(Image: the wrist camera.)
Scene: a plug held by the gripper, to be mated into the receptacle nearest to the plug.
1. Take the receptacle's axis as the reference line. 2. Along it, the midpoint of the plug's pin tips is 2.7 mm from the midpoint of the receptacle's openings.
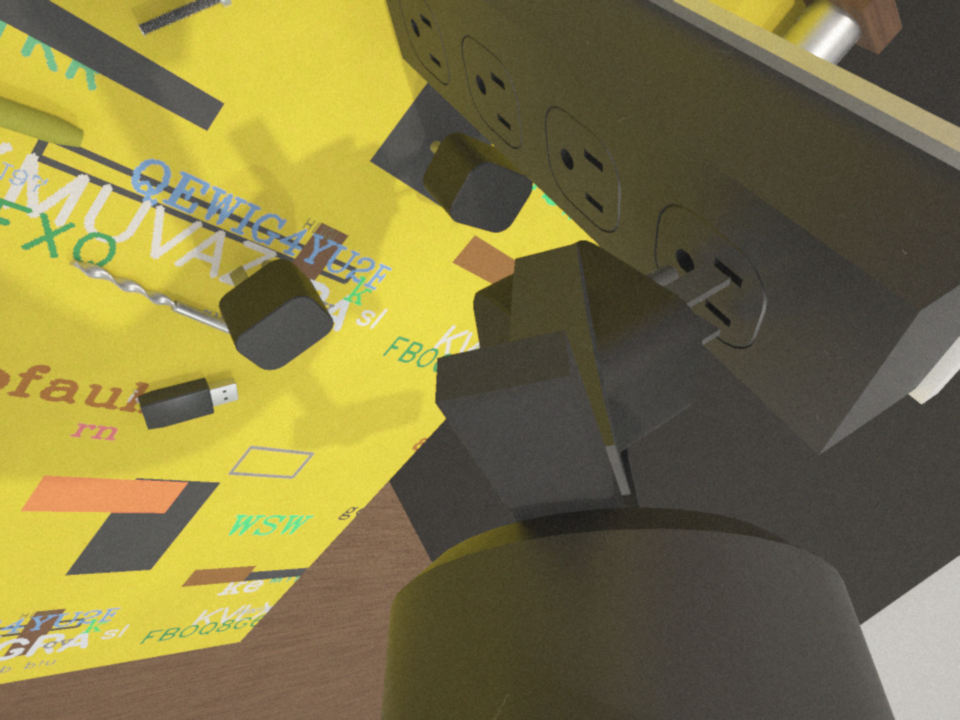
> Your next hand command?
Tilt the plug's rear end 10° to the far side, pivoting on its leading end. Turn it 9° clockwise, as seen from its rear end. Shift the plug 1 mm to the near side. Then guide it straight in.
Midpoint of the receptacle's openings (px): [704, 278]
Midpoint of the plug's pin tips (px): [693, 287]
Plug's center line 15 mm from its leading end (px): [638, 318]
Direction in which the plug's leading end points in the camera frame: [0.83, -0.45, 0.32]
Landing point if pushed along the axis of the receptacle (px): [704, 280]
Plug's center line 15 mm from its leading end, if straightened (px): [633, 323]
